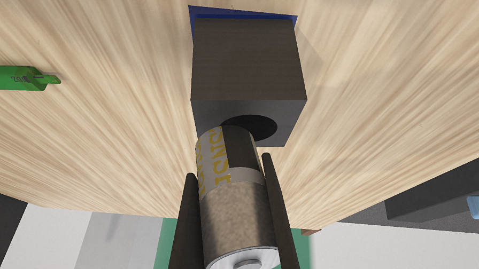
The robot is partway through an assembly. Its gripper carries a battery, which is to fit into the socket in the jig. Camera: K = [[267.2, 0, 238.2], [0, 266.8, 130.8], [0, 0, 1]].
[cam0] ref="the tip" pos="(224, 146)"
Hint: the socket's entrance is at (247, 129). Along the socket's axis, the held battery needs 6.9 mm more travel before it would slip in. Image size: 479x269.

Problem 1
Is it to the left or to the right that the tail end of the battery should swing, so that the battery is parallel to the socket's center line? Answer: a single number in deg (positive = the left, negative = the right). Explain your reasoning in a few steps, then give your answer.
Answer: Tip at (224, 146)
30 mm back along its center line: (236, 207)
If it were straight, that would be at (226, 216)
The difference has a component of 11.0 px to the right
At about 2.66 px/mm, that's 11.0 / 2.66 = 4.1 mm
Its tail end leans asin(4.1 / 30) = 8° that way, so its tip points to the left
Answer: 8

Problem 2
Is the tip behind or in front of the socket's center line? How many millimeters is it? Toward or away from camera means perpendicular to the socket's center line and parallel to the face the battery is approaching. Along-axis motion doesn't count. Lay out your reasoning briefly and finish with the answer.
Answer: Tip at (224, 146), socket at (247, 129)
Gap along the axis ≈ 6.9 mm
Pushed straight in, it lands at (224, 132)
Its miss has a component of 1.4 px away from the viewer
Scale that way ≈ 1.02 px/mm
Offset = 1.4 / 1.02 = 1.4 mm
Answer: 1.4 mm behind

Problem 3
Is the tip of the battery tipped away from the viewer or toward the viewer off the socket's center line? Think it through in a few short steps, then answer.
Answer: If it were straight, the battery would be seen about 66° from end-on
It's seen about 49° from end-on
Its tail end leans 66 - 49 = 17° toward the viewer, so its tip points away from the viewer
Answer: Away

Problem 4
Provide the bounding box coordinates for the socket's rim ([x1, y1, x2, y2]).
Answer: [218, 114, 277, 142]

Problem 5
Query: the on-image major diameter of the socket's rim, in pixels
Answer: 59

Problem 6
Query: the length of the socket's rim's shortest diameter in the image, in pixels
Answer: 28

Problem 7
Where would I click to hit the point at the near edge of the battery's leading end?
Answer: (221, 125)

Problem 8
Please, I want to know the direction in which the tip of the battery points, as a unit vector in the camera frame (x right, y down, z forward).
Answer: [-0.17, -0.70, 0.69]

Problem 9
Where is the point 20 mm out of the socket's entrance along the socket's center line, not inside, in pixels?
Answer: (250, 172)
